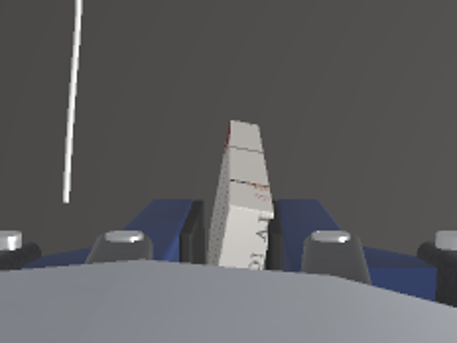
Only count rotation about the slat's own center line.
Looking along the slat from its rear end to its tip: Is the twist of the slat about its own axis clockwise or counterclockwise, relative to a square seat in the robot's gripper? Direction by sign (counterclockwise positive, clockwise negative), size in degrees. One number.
-11
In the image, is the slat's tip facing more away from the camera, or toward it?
away
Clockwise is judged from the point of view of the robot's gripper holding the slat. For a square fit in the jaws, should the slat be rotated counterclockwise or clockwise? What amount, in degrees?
counterclockwise, 11°
